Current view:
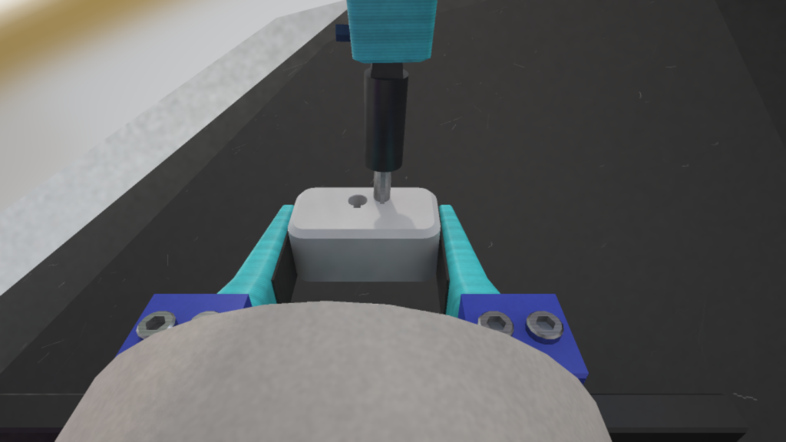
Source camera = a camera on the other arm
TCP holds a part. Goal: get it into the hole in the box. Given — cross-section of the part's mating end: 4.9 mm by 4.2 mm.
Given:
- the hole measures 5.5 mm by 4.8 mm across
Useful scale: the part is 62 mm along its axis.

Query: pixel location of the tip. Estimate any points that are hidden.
(381, 197)
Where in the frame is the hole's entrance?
(357, 200)
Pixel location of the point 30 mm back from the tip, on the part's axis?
(386, 81)
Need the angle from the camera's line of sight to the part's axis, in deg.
54.3 degrees
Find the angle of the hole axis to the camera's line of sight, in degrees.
54.4 degrees
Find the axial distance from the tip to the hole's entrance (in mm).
0 mm
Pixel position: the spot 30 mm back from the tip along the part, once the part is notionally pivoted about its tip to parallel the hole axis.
(379, 80)
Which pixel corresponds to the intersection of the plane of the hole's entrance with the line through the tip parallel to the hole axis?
(381, 198)
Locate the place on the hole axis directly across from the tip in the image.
(357, 199)
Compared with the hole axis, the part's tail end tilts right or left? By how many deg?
Right, 2.7 degrees
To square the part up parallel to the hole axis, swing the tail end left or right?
Left
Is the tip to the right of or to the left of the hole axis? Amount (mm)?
Right, 6 mm
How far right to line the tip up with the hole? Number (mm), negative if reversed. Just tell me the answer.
-6
